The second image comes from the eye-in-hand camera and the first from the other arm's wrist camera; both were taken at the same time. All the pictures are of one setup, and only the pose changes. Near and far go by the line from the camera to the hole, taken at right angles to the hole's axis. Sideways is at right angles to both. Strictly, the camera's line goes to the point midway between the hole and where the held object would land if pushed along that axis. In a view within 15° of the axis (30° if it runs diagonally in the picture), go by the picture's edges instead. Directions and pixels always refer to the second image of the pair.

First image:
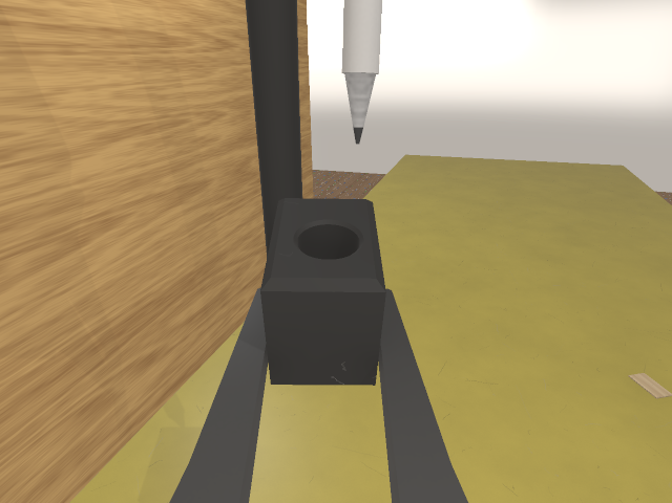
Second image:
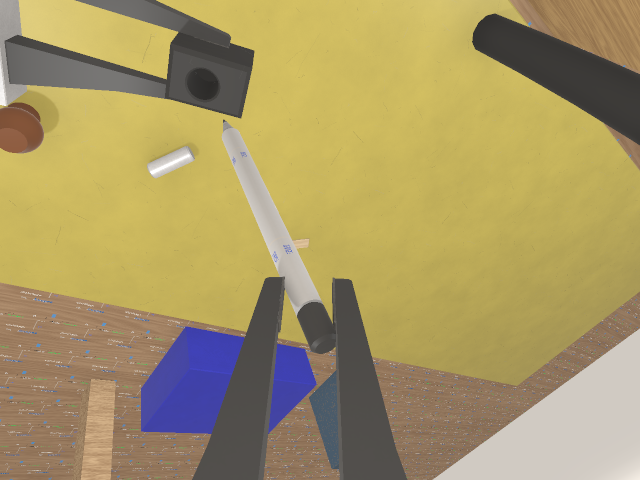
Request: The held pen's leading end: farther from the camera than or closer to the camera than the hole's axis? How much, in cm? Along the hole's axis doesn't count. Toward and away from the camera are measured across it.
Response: Farther, 0.5 cm

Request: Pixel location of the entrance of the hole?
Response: (202, 85)

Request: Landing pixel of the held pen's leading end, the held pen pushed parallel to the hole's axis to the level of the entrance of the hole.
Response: (227, 105)

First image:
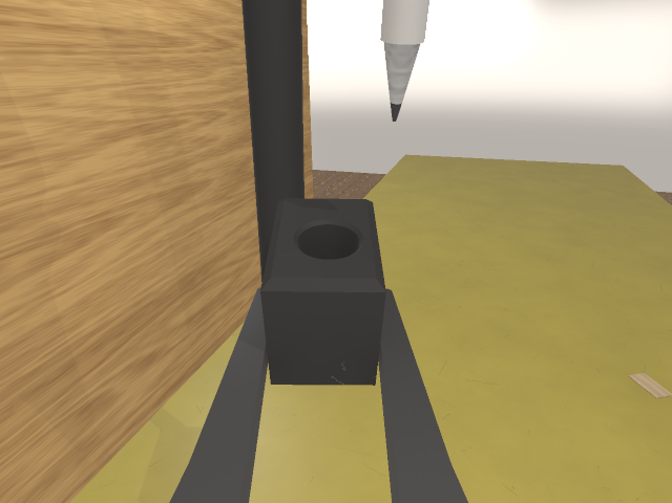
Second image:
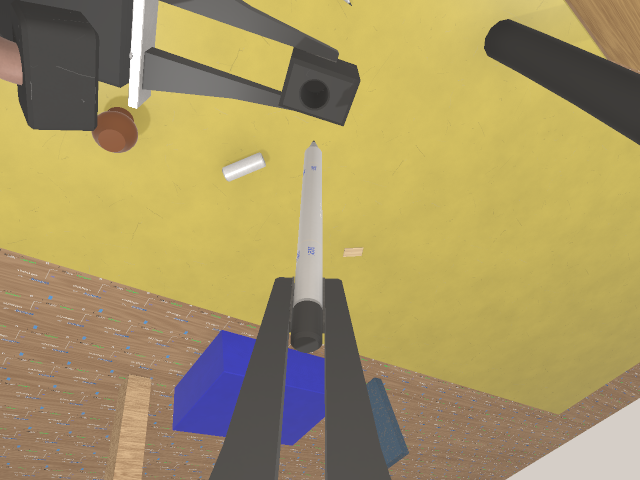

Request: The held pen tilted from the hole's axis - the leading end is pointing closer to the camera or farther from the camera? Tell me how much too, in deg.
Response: 0°

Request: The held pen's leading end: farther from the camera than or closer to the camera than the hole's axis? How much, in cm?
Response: Farther, 1.5 cm

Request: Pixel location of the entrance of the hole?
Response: (314, 95)

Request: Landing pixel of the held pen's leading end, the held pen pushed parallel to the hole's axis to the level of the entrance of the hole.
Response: (314, 121)

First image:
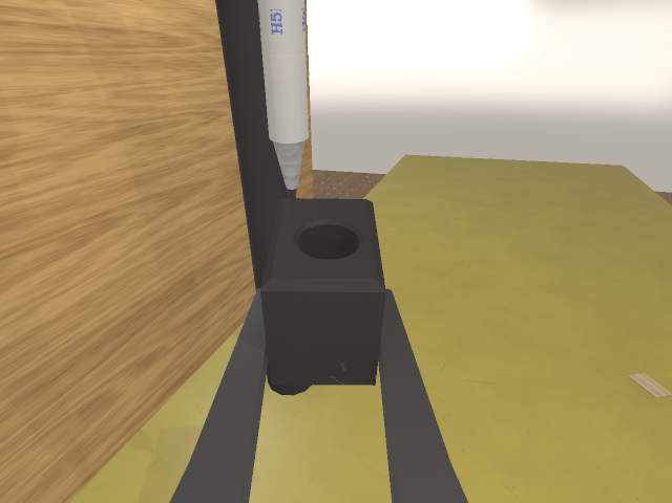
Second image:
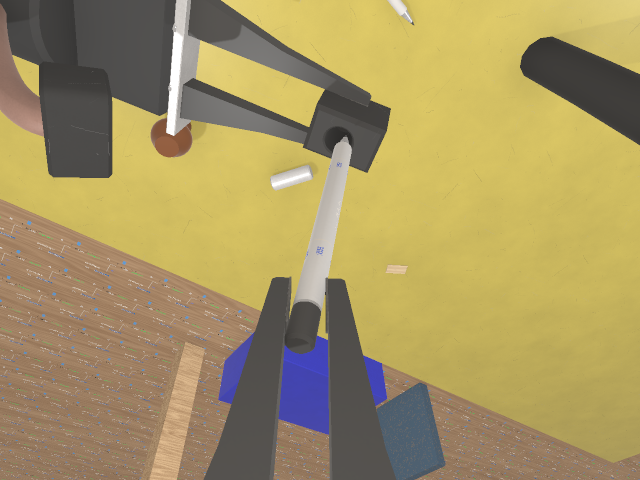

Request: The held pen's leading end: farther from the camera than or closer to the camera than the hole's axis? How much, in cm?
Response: Closer, 0.9 cm

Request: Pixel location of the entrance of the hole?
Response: (338, 141)

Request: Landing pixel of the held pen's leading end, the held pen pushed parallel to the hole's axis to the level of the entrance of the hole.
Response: (348, 129)

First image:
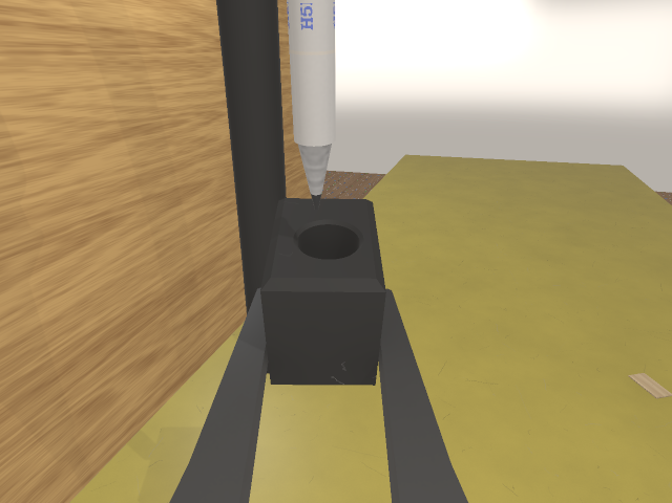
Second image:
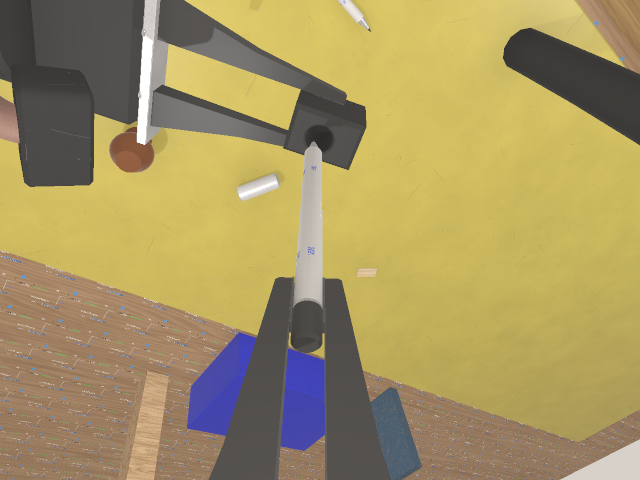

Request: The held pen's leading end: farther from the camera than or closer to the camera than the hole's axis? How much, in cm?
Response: Closer, 0.3 cm

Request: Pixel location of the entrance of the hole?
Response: (318, 139)

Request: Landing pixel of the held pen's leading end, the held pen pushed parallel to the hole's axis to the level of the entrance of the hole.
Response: (315, 133)

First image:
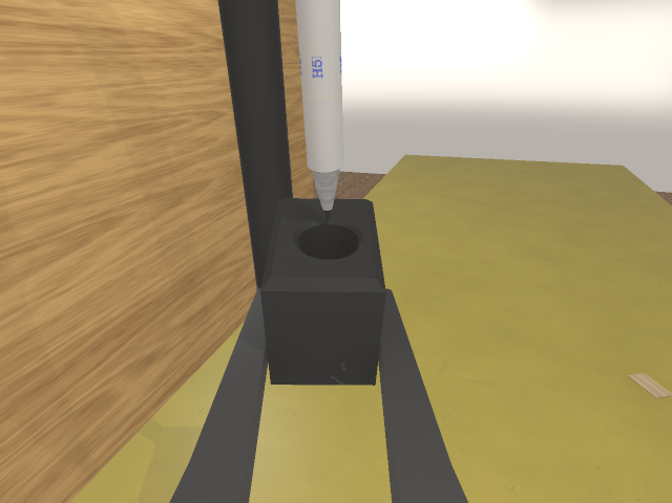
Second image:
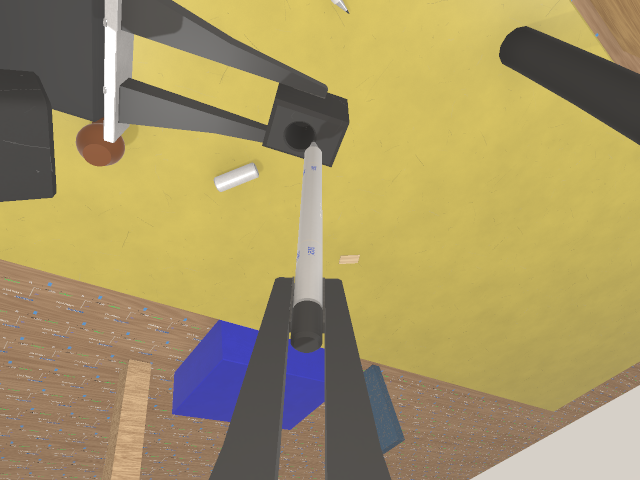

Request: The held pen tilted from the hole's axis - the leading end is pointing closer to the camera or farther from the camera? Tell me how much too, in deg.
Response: Farther, 3°

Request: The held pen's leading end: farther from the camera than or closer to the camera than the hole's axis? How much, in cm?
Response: Farther, 0.1 cm

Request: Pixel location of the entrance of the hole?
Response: (299, 136)

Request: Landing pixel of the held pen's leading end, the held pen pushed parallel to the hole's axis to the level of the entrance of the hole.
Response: (313, 140)
